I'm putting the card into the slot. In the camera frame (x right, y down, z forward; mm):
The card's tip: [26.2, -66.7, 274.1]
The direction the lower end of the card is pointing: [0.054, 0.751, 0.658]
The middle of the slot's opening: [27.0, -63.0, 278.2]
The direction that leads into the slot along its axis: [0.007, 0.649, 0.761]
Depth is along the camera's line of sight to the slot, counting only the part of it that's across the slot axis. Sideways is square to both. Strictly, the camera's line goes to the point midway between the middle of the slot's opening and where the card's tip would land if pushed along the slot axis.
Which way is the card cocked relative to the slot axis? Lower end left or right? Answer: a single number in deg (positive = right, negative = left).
4

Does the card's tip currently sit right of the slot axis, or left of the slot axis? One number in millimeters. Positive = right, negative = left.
-1

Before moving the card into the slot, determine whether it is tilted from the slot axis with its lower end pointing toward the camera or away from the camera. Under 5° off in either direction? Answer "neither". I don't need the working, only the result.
Toward
